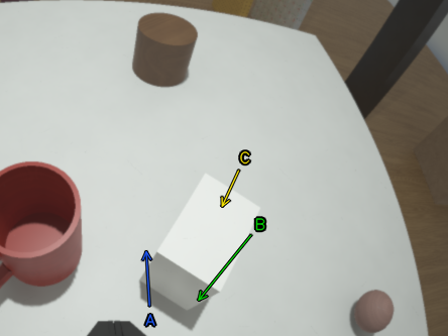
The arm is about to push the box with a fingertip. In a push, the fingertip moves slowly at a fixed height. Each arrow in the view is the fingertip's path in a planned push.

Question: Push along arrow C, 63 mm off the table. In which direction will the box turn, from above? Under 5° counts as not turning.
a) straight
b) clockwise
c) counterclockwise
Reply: a
